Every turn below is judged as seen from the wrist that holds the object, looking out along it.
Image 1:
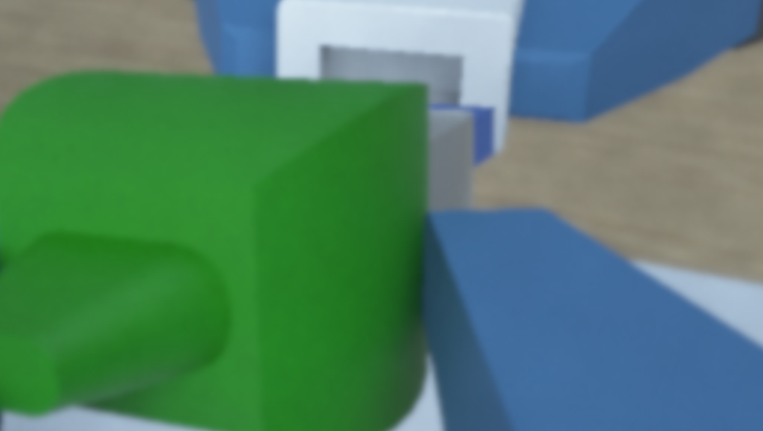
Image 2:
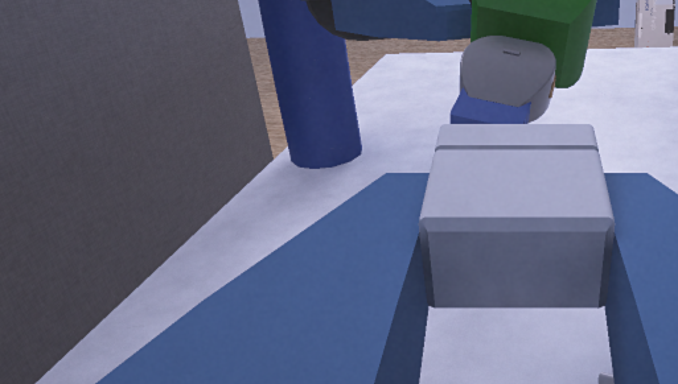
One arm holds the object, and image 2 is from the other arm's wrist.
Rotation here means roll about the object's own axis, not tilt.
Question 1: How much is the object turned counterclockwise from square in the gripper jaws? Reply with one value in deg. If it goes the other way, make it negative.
1
